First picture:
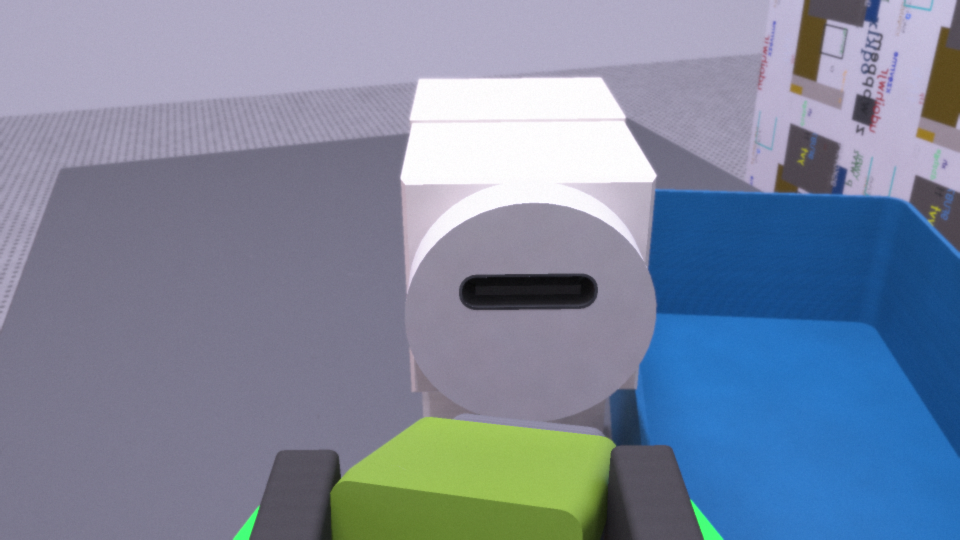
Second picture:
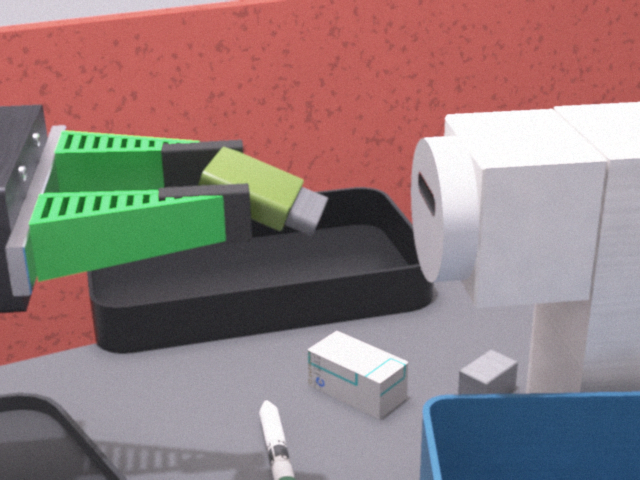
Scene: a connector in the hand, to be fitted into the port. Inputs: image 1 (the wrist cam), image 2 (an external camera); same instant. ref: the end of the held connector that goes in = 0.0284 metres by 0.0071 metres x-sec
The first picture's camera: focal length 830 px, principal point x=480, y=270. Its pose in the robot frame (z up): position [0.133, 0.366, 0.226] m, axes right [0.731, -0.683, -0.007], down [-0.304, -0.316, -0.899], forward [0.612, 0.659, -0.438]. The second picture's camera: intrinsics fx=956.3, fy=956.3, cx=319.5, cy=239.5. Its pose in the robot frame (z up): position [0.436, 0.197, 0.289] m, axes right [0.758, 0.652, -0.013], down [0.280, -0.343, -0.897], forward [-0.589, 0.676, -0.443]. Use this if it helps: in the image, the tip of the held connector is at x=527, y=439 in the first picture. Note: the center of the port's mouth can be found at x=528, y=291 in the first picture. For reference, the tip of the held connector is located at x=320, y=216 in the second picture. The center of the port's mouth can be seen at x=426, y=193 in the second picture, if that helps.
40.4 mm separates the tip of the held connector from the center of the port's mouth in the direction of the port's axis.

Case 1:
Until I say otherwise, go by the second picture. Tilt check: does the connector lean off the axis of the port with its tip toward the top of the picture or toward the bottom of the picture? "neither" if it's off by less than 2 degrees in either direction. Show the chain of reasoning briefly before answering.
Tip at x=320, y=216
30 mm back along its center line: x=247, y=185
If it were straight, that would be at x=241, y=221
The difference has a component of 35.5 px toward the top of the picture
At about 2.64 px/mm, that's 35.5 / 2.64 = 13.4 mm
Its rear end leans asin(13.4 / 30) = 27° that way, so its tip points toward the bottom of the picture
So: Down
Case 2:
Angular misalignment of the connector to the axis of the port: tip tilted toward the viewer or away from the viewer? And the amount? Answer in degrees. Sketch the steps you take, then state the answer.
If it were straight, the connector would be seen about 84° from end-on
It's seen about 90° from end-on
Its rear end leans 90 - 84 = 6° away from the viewer, so its tip points toward the viewer
So: Toward, 6 degrees
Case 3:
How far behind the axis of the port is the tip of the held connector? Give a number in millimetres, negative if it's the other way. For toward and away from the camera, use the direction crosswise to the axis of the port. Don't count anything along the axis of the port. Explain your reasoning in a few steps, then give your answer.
The second picture: tip at x=320, y=216, port at x=426, y=193
The first picture: tip at x=527, y=439, port at x=528, y=291
Let g be the gap along the axis, d the offset away from the second picture's camera, and s the offset downward in the second picture
s ≈ 6.3 mm
In the second picture it looks 40.7 mm out along the axis: 0.98 g + 0.22 d = 40.7
In the first picture it looks -3.9 mm across the axis (right is positive): -0.96 d + 0.28 s = -3.9
Solving: g = 40.2 mm, d = 5.9 mm
So: +5.9
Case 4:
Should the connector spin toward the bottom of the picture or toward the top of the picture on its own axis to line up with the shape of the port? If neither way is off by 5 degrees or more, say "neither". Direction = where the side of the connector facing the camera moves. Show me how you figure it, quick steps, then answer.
Across its tip, its midline runs from x=316, y=224 to x=323, y=208
Matched to the port, that would run from x=316, y=224 to x=323, y=208
So it's rolled about 0°
So: neither
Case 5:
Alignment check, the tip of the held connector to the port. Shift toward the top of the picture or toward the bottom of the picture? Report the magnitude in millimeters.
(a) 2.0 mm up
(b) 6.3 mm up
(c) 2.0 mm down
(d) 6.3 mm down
b
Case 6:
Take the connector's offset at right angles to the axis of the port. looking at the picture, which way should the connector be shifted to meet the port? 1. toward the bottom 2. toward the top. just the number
2
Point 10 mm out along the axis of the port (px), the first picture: x=531, y=314
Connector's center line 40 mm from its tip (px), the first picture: x=462, y=518
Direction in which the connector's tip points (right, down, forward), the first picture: [0.26, -0.06, 0.96]
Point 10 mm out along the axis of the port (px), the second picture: x=400, y=194
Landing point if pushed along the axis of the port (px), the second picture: x=424, y=210
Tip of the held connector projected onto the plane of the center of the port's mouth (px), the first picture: x=515, y=325
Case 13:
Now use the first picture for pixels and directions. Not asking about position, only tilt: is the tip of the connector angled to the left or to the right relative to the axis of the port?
Right
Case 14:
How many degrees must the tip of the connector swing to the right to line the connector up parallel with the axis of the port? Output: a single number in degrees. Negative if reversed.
-13
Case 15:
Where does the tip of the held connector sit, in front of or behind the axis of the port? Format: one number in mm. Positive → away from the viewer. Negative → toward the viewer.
+7.8
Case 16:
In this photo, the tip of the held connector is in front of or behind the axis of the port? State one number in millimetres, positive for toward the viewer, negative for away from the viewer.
-7.8
